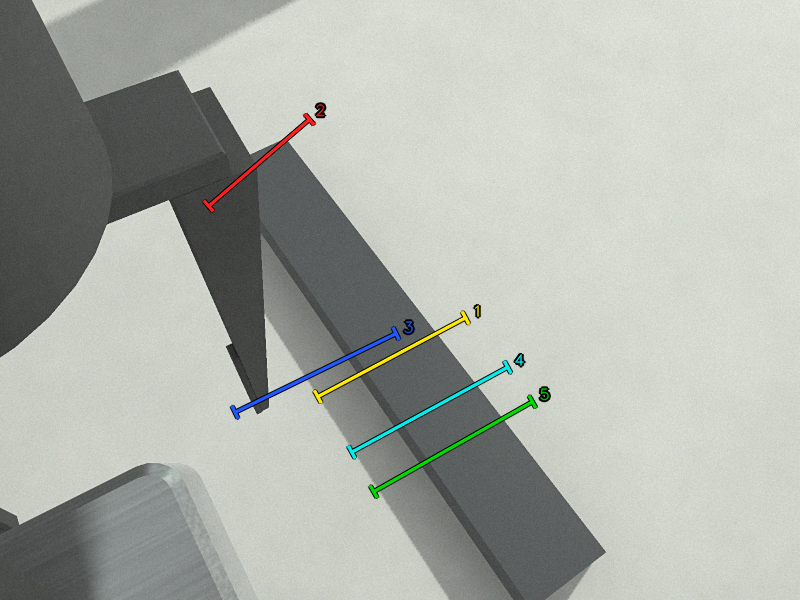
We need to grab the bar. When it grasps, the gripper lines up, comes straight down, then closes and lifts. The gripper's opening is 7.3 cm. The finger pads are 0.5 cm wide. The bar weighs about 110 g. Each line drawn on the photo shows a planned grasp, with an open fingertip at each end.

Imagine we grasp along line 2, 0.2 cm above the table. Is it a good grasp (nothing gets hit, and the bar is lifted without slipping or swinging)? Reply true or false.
false
